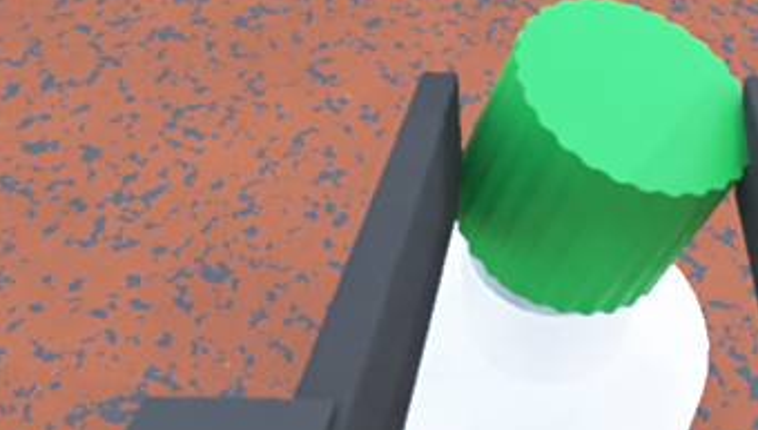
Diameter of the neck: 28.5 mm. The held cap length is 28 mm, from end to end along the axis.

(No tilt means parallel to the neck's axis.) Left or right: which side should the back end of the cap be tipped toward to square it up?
Left
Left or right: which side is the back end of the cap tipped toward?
Right
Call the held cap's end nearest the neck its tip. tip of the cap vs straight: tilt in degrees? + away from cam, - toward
-2°
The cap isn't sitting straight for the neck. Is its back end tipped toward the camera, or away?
Away
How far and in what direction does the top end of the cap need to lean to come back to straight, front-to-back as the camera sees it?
2° toward the camera
